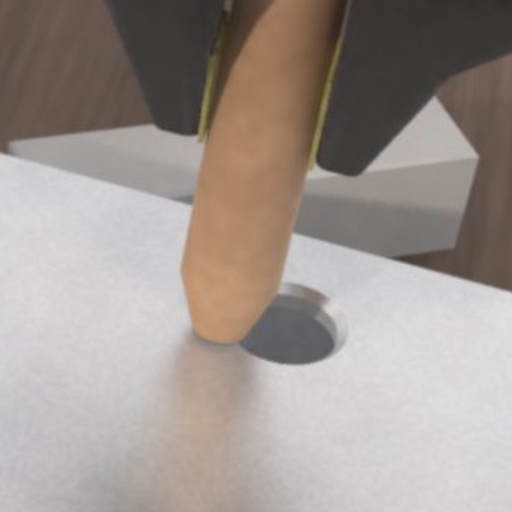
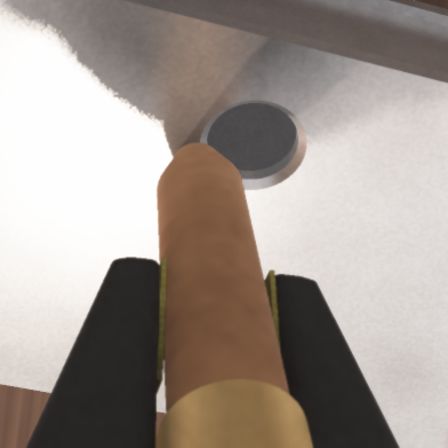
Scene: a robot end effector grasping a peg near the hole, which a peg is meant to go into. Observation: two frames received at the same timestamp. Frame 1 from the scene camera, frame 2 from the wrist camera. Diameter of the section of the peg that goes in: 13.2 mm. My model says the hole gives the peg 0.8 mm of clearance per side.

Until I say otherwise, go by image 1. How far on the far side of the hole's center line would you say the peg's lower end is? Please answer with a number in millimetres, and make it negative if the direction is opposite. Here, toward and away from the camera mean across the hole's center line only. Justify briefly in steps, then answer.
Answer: Image 1: tip at (219, 326), hole at (285, 322)
Image 2: tip at (196, 163), hole at (253, 146)
Let g be the gap along the axis, d the offset away from image 1's camera, and s the offset to the right in image 1
s ≈ -8.7 mm
In image 1 it looks -2.2 mm out along the axis: 0.77 g + 0.64 d + 0.01 s = -2.2
In image 2 it looks 1.4 mm out along the axis: 0.57 g - 0.79 d + 0.22 s = 1.4
Solving: g = 0.5 mm, d = -3.9 mm
=> -3.9
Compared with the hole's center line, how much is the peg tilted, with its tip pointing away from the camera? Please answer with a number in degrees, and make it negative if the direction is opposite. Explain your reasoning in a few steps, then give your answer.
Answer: Tip at (219, 326)
30 mm back along its center line: (262, 128)
If it were straight, that would be at (250, 138)
The difference has a component of 12.7 px away from the camera
At about 4.75 px/mm, that's 12.7 / 4.75 = 2.7 mm
Its tail end leans asin(2.7 / 30) = 5° that way, so its tip points toward the camera
=> -5
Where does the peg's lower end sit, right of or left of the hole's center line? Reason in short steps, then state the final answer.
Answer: Tip at (219, 326), hole at (285, 322)
Gap along the axis ≈ 0.5 mm
Pushed straight in, it lands at (218, 329)
Its miss has a component of 64.5 px left
Scale that way ≈ 7.44 px/mm
Offset = 64.5 / 7.44 = 8.7 mm
=> left
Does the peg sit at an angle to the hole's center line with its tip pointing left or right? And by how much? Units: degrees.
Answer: left, 2°
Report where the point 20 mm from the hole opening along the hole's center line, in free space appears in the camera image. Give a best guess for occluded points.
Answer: (309, 202)
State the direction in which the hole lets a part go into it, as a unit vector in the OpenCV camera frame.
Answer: [-0.10, 0.66, 0.74]
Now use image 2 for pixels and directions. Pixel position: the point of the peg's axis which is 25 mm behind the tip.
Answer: (209, 261)
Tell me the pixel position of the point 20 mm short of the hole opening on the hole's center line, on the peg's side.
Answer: (264, 229)
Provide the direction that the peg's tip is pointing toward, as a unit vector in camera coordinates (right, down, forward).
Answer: [-0.09, -0.37, 0.93]
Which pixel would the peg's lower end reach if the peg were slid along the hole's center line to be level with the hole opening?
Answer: (196, 161)
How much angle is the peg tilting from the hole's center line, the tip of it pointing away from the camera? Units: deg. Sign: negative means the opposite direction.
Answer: +4
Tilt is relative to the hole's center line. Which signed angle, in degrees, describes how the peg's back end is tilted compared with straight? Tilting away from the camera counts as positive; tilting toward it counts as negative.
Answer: -4°
